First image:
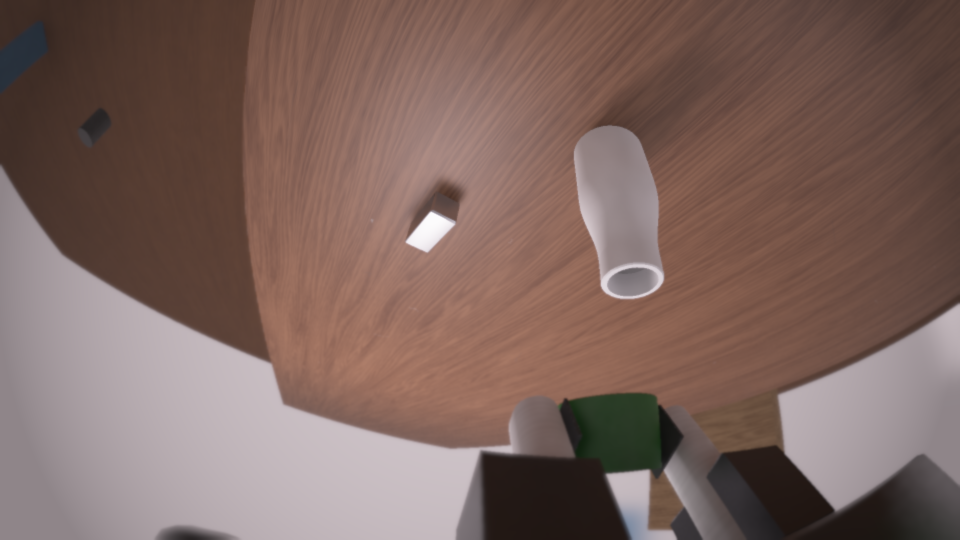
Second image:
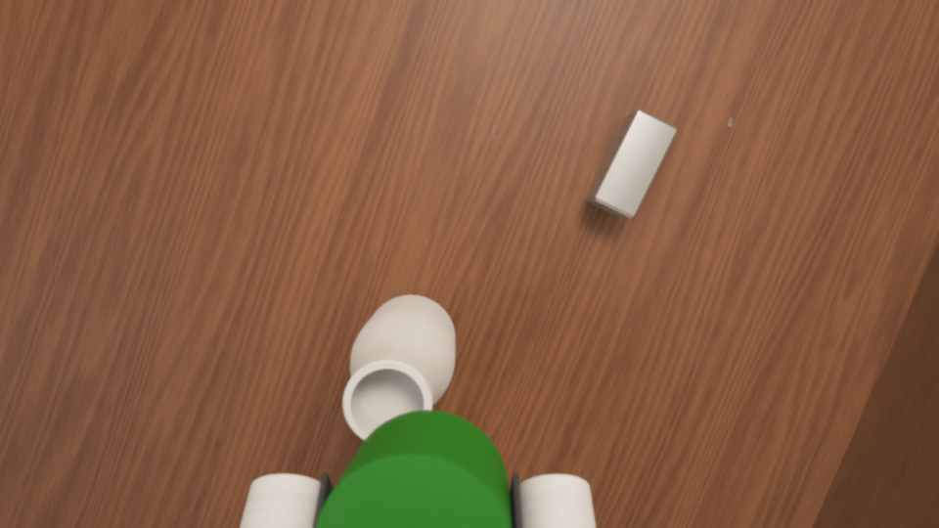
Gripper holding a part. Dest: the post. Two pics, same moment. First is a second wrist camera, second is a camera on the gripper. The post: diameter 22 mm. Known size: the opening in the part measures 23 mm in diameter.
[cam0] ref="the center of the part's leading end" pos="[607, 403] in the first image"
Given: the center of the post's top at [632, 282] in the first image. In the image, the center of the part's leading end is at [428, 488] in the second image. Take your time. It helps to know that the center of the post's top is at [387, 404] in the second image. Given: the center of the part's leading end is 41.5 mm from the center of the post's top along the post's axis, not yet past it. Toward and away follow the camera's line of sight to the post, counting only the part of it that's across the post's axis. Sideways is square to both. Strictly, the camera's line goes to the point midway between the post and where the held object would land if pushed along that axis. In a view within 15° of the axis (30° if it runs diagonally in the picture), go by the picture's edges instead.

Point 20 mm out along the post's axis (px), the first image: [639, 337]
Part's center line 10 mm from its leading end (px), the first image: [608, 439]
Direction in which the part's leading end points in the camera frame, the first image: [0.06, -0.85, 0.52]
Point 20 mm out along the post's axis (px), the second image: [375, 437]
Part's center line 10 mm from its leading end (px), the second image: [421, 518]
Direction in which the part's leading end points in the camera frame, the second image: [0.03, -0.05, 1.00]
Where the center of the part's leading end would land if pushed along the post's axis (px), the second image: [437, 404]
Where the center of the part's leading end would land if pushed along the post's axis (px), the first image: [600, 276]

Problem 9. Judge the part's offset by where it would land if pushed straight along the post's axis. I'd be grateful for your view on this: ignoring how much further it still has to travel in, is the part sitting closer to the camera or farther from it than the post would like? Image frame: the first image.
closer

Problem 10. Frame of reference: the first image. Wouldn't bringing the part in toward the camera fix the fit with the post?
No

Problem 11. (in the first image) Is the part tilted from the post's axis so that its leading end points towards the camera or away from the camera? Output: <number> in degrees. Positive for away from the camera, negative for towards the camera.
-3.8

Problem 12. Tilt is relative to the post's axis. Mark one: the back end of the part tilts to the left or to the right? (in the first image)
right

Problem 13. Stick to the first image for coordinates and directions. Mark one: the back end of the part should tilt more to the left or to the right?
left

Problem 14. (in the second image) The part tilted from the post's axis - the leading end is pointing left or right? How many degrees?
4.1° right

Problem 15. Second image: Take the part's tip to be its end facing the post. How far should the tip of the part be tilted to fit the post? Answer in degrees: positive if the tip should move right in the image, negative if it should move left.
-4.1°
